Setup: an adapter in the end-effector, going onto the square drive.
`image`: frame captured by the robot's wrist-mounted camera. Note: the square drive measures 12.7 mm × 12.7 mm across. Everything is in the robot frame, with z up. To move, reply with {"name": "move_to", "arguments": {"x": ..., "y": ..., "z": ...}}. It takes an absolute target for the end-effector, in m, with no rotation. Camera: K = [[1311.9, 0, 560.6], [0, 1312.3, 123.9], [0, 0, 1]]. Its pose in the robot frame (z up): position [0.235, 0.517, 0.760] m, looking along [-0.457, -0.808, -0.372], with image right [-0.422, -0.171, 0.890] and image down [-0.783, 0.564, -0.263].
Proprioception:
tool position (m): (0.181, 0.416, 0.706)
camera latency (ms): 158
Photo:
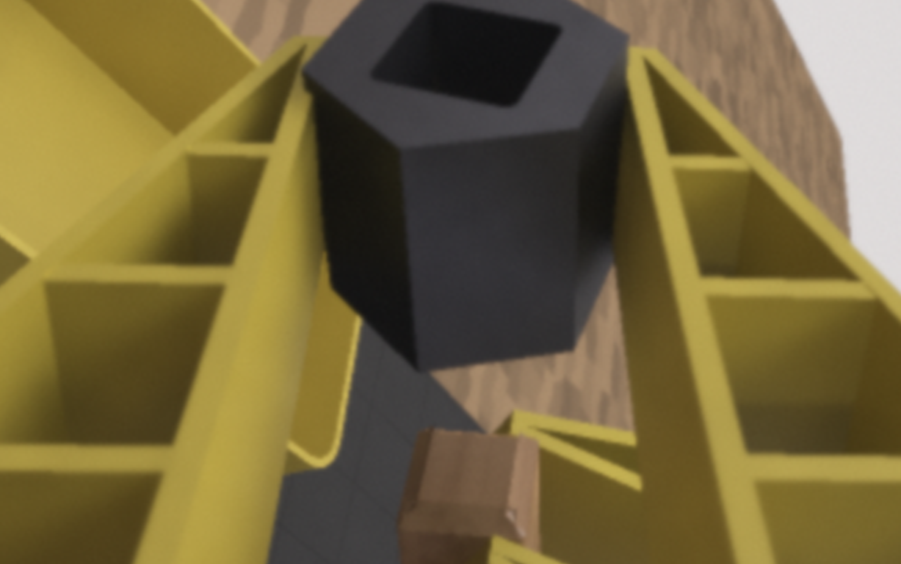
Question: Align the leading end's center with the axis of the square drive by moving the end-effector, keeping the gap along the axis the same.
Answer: {"name": "move_to", "arguments": {"x": 0.181, "y": 0.425, "z": 0.707}}
